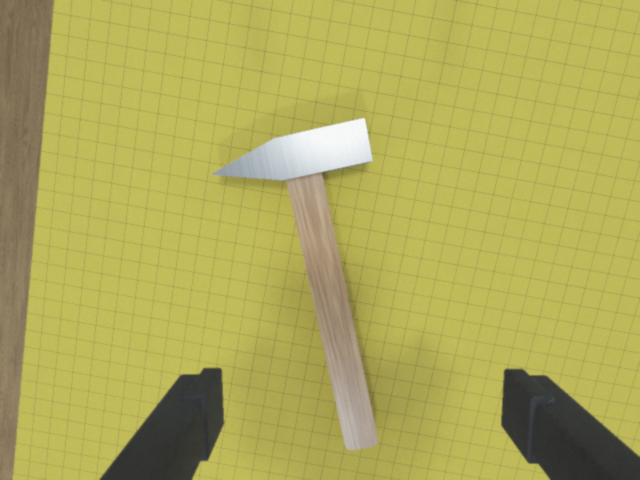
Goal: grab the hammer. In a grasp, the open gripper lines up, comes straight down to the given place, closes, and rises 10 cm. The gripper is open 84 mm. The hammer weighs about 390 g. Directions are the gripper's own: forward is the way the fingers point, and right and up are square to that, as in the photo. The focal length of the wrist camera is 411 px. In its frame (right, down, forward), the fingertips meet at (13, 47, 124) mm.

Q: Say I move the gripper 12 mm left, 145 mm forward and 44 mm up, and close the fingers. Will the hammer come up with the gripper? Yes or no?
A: Yes

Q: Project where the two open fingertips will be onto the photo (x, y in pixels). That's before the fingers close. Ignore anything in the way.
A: (259, 215) and (390, 215)

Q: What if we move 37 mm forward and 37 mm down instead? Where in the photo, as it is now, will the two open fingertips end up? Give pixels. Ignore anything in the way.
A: (250, 436) and (457, 437)

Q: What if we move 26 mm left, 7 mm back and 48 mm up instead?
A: (115, 245) and (424, 243)
